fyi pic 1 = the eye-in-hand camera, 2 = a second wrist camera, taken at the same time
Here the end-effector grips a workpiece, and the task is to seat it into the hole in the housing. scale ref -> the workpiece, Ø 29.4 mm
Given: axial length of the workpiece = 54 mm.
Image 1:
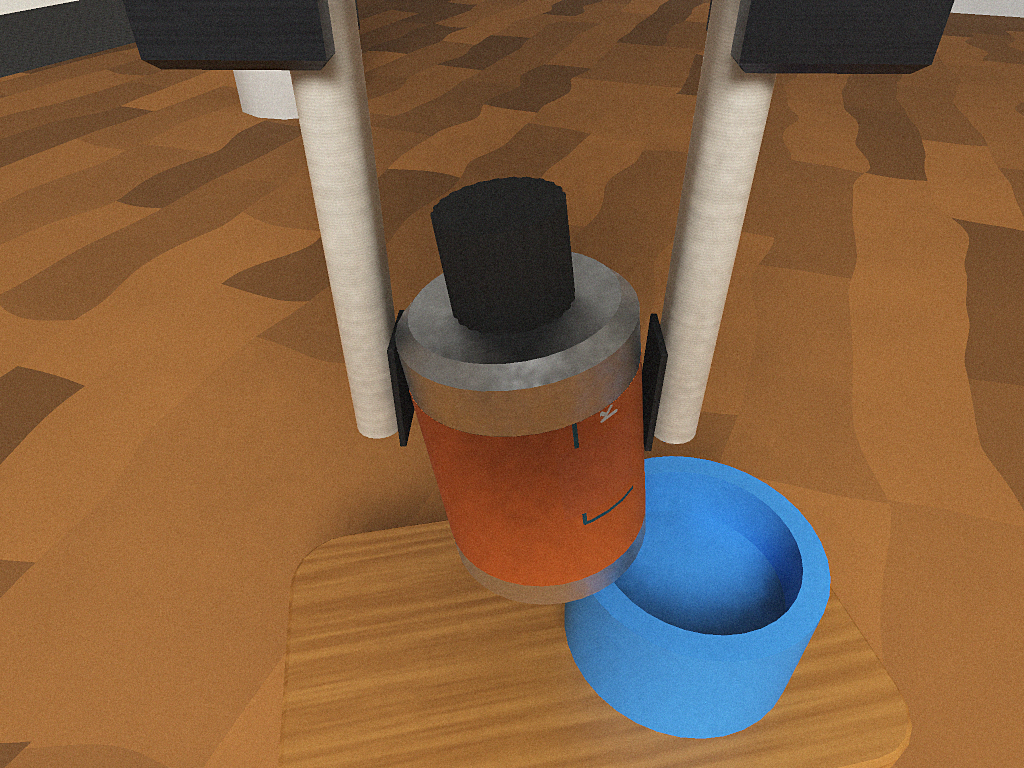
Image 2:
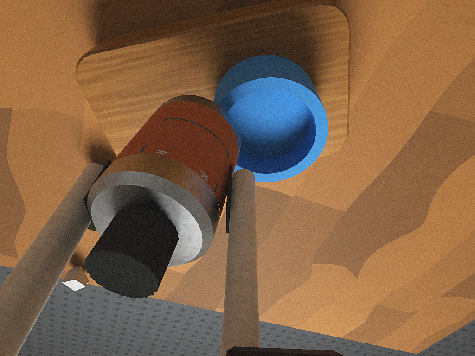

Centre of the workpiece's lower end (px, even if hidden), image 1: (550, 529)
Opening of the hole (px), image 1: (697, 543)
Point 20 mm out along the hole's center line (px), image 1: (723, 451)
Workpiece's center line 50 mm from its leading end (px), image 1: (503, 238)
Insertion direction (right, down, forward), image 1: [-0.01, 0.79, 0.62]
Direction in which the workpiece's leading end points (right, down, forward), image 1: [0.14, 0.78, 0.61]
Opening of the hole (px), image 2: (268, 135)
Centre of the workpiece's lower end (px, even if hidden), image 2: (197, 135)
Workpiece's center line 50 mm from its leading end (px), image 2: (130, 259)
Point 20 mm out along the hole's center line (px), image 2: (272, 171)
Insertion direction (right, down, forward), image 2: [0.02, -0.61, 0.79]
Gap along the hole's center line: 0.0020 m
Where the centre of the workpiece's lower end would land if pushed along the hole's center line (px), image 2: (198, 132)
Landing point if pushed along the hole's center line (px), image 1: (549, 538)
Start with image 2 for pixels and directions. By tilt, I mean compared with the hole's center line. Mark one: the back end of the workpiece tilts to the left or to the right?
left
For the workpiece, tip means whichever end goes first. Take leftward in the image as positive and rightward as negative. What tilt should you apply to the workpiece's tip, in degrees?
8.6°
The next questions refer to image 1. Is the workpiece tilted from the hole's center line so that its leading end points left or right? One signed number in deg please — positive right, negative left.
+8.3
